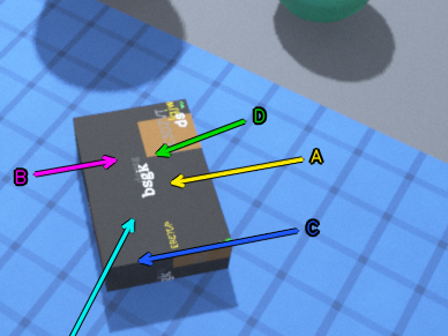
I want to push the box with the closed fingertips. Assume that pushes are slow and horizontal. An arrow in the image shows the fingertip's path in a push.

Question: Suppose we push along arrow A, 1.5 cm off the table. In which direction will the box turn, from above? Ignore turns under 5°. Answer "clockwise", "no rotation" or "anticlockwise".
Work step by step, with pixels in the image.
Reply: The push goes from [301, 159] to [173, 182].
In the image, it goes mostly left.
The center of mass is at [148, 190]. Projected to the push's height, it's at [148, 185].
The push's line passes through the center of mass.
Pushing left, through the center of mass, slides it with almost no turn.
Answer: no rotation
